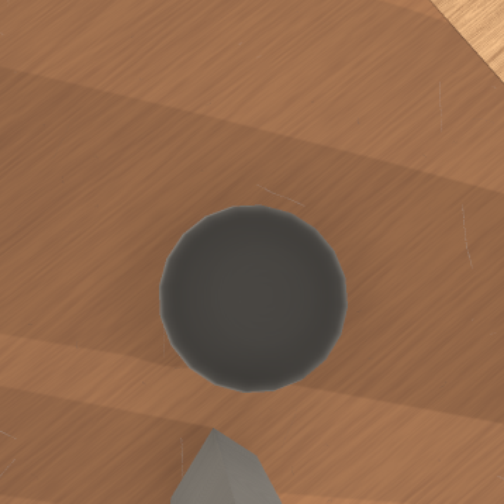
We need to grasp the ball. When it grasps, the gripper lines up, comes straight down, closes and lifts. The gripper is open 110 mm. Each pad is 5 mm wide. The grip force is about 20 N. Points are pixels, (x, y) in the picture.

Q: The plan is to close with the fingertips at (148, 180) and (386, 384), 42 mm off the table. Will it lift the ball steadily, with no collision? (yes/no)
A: yes
